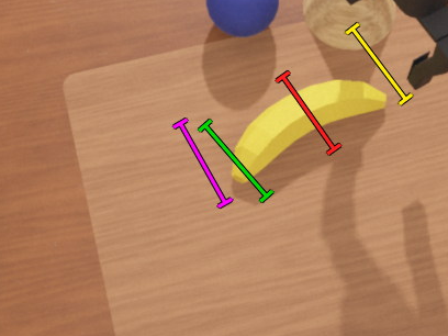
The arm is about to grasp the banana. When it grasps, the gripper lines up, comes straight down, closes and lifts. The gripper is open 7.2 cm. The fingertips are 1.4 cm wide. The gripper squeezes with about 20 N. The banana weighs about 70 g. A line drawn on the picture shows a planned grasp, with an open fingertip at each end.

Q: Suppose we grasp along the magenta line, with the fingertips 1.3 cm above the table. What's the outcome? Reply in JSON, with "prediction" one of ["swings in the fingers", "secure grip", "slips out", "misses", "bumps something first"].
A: {"prediction": "misses"}
